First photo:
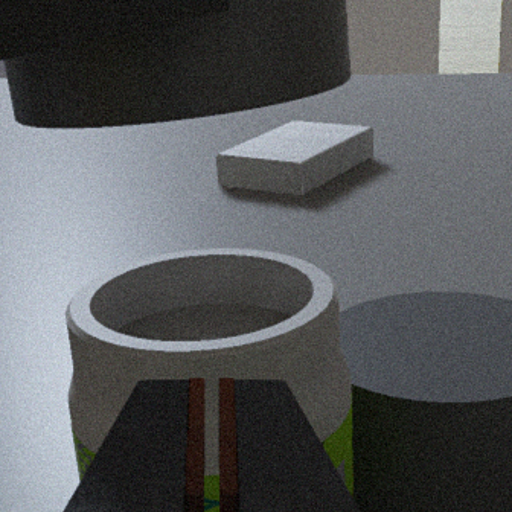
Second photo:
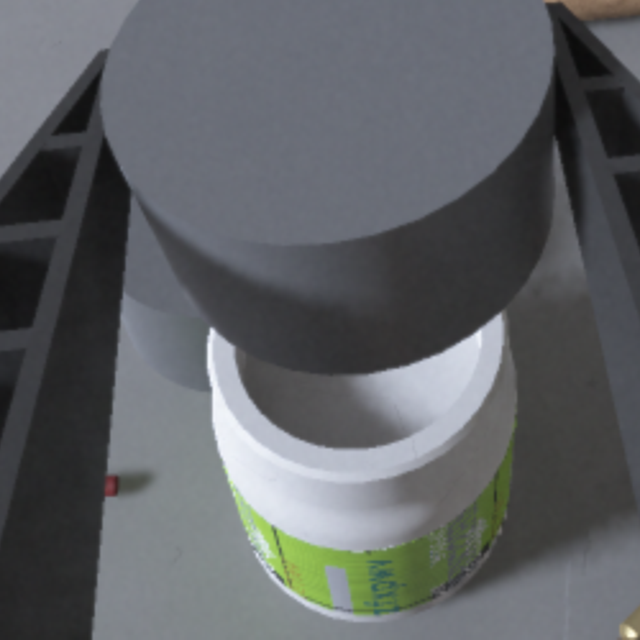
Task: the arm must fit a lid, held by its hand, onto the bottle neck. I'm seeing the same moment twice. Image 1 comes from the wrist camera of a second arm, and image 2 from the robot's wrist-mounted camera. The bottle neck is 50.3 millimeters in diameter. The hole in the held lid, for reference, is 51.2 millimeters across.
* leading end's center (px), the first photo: (182, 96)
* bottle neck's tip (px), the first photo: (201, 293)
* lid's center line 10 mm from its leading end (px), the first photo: (174, 33)
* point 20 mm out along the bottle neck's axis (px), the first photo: (192, 188)
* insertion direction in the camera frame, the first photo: [0.07, 0.89, 0.44]
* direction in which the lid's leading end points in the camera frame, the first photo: [0.12, 0.92, 0.37]
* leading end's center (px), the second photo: (360, 192)
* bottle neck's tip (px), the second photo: (358, 329)
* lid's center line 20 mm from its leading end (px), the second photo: (339, 104)
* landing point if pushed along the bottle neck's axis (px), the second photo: (374, 328)
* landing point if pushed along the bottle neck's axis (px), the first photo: (200, 299)
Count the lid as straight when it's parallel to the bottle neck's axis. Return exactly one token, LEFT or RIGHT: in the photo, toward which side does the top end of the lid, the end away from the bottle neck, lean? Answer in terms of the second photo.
LEFT
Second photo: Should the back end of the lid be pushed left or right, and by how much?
Right, 4°
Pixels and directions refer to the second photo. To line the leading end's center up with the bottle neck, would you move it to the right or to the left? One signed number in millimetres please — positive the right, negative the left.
-2.6
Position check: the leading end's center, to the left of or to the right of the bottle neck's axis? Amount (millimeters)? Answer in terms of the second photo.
2.6 mm right
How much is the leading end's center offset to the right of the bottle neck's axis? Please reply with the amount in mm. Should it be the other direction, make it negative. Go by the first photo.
-0.3
